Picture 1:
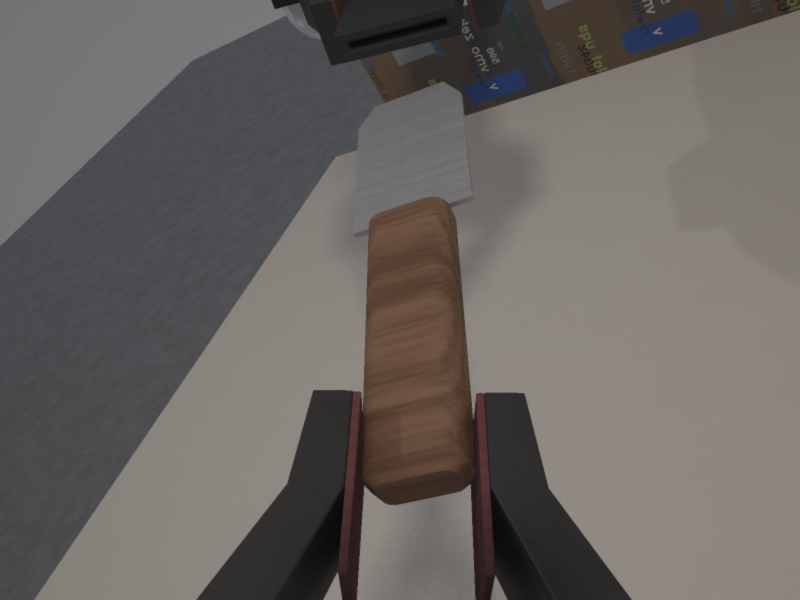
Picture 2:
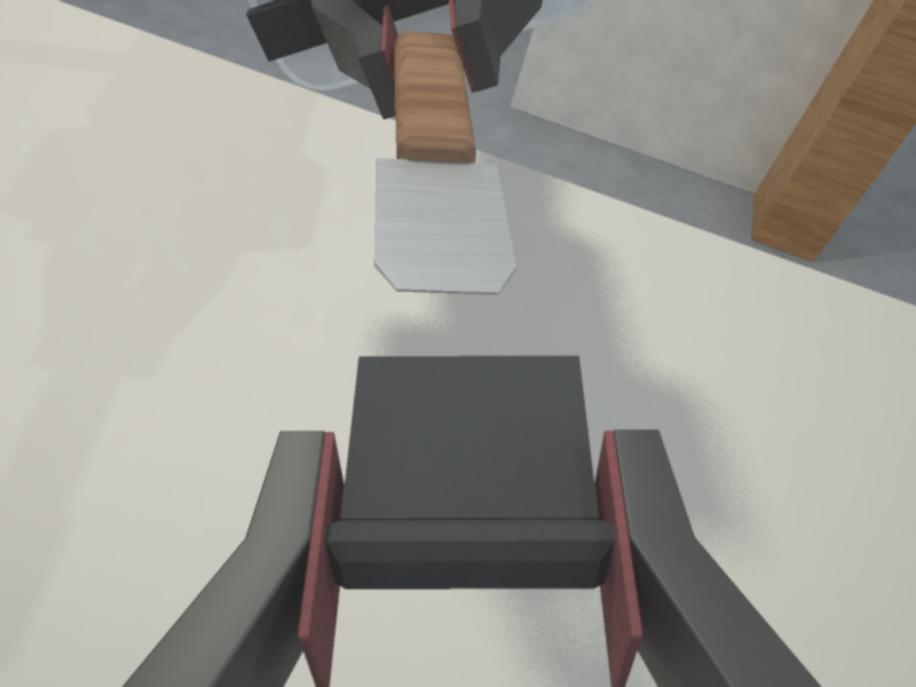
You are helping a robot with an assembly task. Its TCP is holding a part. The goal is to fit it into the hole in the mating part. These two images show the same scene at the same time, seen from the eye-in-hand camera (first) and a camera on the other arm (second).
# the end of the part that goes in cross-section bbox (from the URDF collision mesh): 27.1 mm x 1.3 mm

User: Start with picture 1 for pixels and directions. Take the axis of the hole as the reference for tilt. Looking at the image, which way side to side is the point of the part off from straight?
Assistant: Left

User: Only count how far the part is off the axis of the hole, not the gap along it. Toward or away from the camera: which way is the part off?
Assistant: Away from the camera

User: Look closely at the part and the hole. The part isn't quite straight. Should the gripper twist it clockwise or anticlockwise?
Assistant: clockwise

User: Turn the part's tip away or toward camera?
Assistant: away

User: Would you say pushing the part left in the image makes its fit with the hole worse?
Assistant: No

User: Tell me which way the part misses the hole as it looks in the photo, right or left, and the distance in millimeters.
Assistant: Right, 6.2 millimeters

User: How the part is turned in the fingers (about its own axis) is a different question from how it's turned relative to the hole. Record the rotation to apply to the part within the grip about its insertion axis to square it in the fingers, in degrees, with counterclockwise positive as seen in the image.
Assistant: -22°

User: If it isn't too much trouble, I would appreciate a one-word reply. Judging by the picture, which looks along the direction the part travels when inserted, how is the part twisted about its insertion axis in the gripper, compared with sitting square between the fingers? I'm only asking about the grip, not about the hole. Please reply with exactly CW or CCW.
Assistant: CCW

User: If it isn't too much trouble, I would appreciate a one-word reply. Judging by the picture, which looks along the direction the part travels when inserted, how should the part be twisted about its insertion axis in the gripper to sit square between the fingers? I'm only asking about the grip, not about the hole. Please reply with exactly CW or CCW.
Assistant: CW
